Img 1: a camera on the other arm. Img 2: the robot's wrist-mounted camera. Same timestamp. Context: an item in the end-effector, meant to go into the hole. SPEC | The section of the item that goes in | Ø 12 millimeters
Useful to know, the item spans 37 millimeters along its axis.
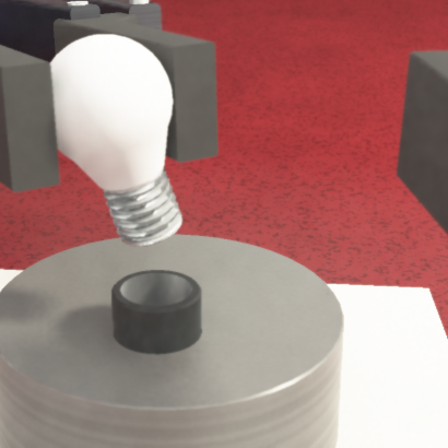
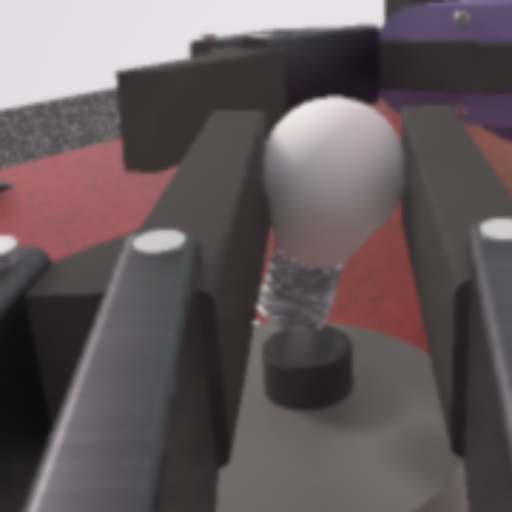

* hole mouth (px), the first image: [156, 288]
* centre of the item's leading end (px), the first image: [151, 229]
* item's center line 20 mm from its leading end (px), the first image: [116, 131]
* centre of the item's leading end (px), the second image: [291, 313]
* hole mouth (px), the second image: [307, 344]
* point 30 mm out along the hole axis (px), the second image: [299, 180]
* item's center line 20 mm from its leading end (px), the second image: [324, 204]
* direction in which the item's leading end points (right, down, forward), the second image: [-0.29, 0.91, 0.31]
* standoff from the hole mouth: 8.8 mm
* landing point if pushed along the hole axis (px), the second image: [294, 360]
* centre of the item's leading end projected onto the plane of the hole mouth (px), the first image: [152, 274]
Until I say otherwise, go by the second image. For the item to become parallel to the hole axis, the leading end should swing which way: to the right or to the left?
right
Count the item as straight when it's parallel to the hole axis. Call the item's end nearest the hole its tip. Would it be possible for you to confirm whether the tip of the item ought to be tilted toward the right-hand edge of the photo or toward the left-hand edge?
It ought to be tilted toward the right-hand edge.
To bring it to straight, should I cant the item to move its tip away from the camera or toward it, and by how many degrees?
Tip toward the camera, 2°
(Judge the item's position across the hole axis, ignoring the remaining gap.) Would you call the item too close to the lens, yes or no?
Yes
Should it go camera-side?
No.
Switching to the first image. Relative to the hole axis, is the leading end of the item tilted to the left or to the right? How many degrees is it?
right, 16°
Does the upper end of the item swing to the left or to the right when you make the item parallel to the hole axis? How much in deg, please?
right, 16°
